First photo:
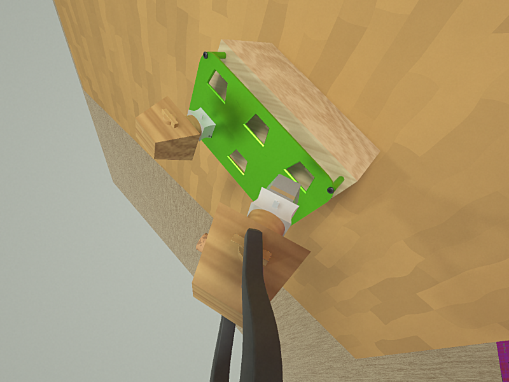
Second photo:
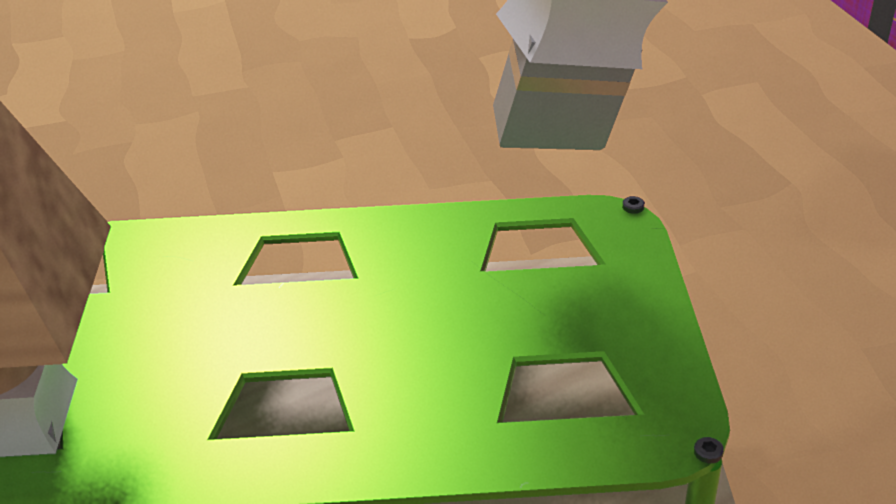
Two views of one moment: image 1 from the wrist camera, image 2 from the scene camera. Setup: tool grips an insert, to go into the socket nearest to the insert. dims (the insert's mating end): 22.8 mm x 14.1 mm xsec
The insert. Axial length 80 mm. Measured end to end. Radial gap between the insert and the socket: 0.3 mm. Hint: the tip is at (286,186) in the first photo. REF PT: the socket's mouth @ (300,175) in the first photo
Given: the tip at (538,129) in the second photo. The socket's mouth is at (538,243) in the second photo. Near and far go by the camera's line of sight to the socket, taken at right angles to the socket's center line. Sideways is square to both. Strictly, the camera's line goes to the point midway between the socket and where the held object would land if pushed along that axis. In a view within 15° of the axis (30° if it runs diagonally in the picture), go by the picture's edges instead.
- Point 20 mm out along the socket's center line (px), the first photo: (286,186)
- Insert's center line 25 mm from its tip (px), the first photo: (272,212)
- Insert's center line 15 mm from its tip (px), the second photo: (561,63)
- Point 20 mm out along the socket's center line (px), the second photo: (540,163)
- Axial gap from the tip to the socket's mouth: 24.7 mm
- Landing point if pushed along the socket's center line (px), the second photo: (536,229)
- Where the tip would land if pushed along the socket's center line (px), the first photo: (304,172)

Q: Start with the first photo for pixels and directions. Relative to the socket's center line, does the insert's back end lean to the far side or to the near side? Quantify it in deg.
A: 2 deg to the near side

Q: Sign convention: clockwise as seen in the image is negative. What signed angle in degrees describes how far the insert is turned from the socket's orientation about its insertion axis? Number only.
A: 15

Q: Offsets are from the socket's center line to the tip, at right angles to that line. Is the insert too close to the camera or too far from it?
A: Too close

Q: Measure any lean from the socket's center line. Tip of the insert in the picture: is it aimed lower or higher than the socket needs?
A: higher
